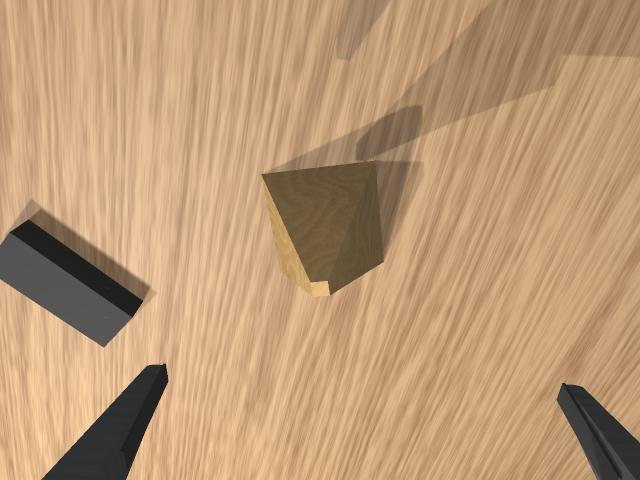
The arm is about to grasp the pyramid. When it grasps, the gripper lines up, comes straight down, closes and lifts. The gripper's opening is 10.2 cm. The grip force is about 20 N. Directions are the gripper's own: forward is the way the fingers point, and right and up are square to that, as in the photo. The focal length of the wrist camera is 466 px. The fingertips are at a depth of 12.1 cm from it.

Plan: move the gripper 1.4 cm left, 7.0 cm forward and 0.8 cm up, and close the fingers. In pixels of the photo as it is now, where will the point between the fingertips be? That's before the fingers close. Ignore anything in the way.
(320, 235)

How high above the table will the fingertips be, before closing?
1.4 cm

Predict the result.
It's held firmly, and lifts cleanly.
